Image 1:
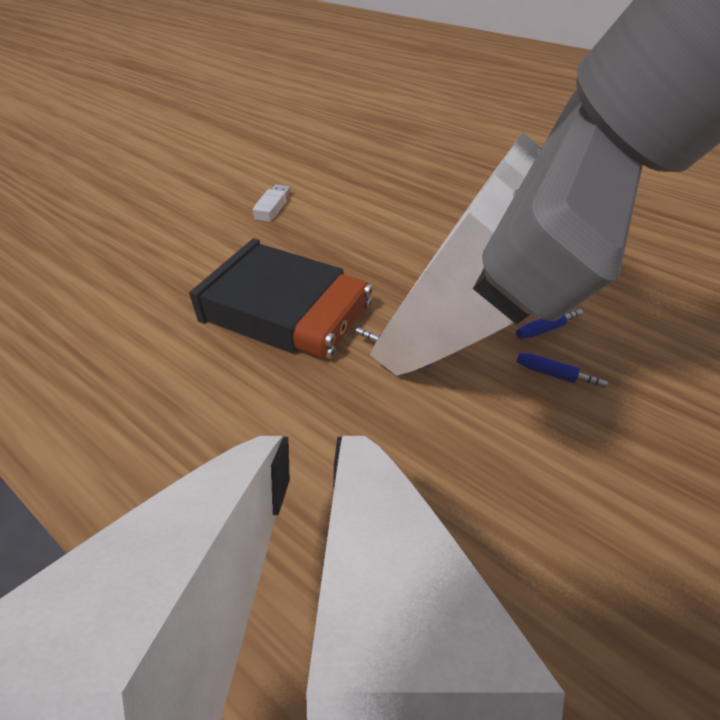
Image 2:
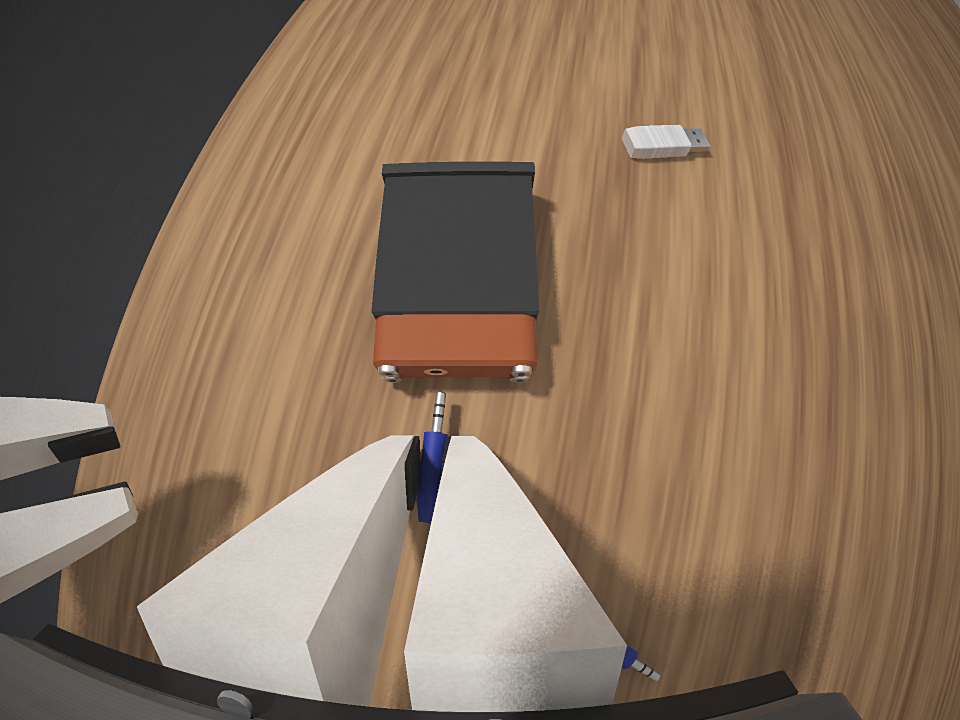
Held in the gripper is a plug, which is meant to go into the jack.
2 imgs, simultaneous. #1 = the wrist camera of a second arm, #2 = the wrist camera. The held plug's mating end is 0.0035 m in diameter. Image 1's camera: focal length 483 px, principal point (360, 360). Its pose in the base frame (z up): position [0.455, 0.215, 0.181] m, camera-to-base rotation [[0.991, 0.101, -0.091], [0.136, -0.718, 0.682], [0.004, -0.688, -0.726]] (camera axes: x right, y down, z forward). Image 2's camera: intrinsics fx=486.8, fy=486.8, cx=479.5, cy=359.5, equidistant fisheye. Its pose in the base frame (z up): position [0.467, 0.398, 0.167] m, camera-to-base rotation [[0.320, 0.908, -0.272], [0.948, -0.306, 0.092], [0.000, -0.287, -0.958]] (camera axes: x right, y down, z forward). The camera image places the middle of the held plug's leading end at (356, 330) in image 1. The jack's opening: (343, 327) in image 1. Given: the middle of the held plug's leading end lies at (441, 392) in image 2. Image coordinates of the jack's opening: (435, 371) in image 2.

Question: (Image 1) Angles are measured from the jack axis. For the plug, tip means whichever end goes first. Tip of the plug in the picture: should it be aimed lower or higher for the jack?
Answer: lower
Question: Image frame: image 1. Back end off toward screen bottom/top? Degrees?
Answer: Toward screen bottom, 4°
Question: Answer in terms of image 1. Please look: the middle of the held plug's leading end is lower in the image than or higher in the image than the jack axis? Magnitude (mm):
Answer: Higher, 1 mm
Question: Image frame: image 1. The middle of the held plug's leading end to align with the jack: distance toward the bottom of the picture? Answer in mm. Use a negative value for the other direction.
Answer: 1
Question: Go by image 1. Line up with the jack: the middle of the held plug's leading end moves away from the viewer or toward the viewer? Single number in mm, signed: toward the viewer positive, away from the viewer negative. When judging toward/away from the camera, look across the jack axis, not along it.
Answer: 2
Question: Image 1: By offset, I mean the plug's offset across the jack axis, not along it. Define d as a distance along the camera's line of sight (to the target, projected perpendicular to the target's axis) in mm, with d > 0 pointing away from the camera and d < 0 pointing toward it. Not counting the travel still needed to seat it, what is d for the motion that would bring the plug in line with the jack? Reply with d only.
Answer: -2
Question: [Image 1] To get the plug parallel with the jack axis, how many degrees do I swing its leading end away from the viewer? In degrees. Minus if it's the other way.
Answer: -4
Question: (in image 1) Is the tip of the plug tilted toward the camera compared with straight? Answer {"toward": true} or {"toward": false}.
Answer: {"toward": false}
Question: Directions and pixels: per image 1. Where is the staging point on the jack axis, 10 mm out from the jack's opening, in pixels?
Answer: (360, 333)
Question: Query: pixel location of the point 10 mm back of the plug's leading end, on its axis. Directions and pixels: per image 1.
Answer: (373, 337)
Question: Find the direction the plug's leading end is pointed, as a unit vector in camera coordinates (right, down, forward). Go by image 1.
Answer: [-0.85, -0.39, 0.36]
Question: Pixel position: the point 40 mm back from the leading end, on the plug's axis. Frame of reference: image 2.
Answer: (427, 513)
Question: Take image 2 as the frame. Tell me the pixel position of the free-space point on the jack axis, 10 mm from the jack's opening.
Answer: (435, 401)
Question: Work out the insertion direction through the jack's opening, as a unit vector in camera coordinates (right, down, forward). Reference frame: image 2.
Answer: [0.00, -0.96, 0.29]
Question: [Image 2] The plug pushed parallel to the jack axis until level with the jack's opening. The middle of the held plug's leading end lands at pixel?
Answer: (441, 372)
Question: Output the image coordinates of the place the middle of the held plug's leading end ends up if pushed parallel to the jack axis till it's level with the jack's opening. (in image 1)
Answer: (345, 326)
